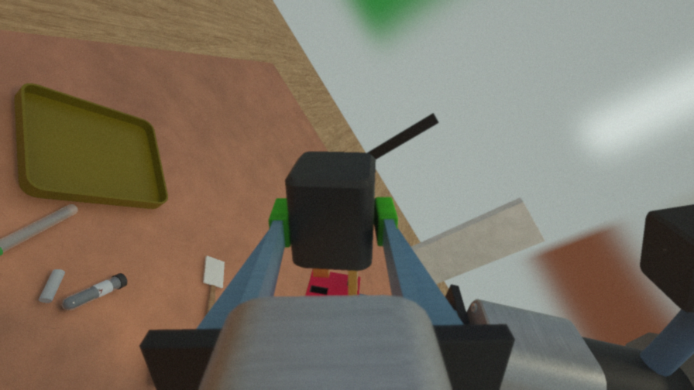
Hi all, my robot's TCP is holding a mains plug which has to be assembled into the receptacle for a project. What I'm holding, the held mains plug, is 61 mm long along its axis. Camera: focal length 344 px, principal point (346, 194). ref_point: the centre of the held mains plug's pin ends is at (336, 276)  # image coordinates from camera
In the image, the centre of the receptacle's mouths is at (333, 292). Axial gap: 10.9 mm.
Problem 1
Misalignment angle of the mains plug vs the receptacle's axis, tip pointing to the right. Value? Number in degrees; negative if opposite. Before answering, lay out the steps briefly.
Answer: Tip at (336, 276)
50 mm back along its center line: (333, 188)
If it were straight, that would be at (350, 189)
The difference has a component of 16.4 px to the left
At about 2.24 px/mm, that's 16.4 / 2.24 = 7.3 mm
Its back end leans asin(7.3 / 50) = 8° that way, so its tip points to the right
=> 8

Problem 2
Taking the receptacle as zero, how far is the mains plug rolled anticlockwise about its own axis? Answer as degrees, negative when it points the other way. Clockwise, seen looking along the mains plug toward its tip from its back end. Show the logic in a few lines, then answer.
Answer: Across its tip, its midline runs from (313, 275) to (358, 277)
Matched to the receptacle, that would run from (313, 275) to (358, 277)
So it's rolled about 0°
=> 0

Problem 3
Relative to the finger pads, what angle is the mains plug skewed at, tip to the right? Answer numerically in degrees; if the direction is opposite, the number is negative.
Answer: 0

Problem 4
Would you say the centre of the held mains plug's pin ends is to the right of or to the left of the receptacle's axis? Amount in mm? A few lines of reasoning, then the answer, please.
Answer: Tip at (336, 276), receptacle at (333, 292)
Gap along the axis ≈ 10.9 mm
Pushed straight in, it lands at (333, 292)
Its miss has a component of 0.4 px to the right
Scale that way ≈ 1.9 px/mm
Offset = 0.4 / 1.9 = 0.2 mm
=> Right, 0.2 mm
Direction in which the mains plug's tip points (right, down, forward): [0.01, 0.89, 0.45]
